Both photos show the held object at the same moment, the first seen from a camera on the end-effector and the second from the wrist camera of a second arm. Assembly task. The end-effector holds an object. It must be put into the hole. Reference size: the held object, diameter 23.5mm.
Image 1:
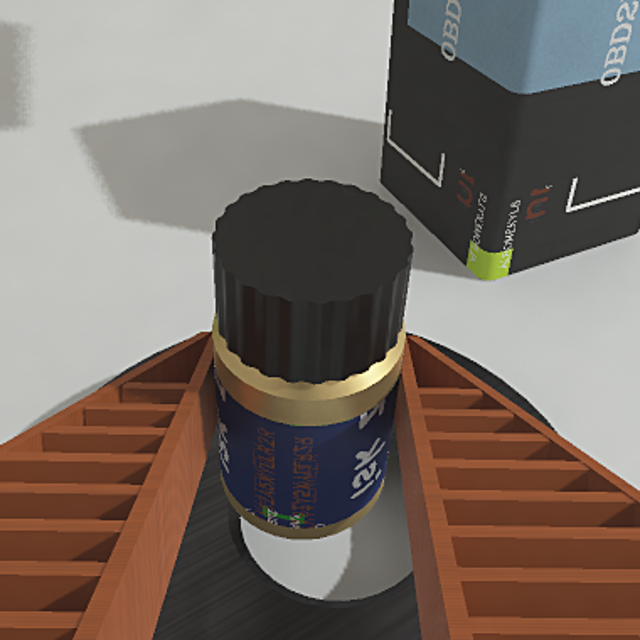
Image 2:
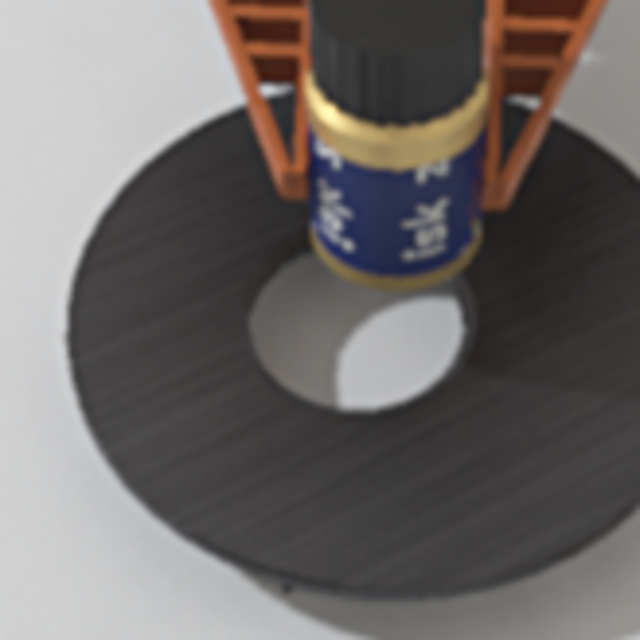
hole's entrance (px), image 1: (337, 502)
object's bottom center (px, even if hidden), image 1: (303, 473)
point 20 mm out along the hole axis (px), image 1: (342, 417)
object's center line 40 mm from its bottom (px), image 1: (312, 262)
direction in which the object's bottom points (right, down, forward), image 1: [-0.07, 0.79, 0.61]
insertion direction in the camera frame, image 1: [-0.05, 0.82, 0.58]
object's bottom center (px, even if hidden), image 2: (396, 238)
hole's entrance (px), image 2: (356, 314)
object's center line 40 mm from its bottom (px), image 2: (397, 20)
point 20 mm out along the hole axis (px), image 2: (356, 225)
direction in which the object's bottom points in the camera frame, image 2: [0.04, 0.68, 0.73]
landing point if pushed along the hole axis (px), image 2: (394, 293)
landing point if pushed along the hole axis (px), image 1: (302, 525)
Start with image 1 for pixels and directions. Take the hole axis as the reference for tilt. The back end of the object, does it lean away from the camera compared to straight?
No
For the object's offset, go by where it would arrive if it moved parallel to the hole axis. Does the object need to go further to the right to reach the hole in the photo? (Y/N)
Y
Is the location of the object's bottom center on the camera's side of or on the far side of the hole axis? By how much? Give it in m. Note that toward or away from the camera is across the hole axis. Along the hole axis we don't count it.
camera's side, 0.004 m
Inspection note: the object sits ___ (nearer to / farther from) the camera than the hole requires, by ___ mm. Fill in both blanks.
Nearer to, 4 mm
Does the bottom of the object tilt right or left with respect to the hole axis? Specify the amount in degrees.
left, 1.1°
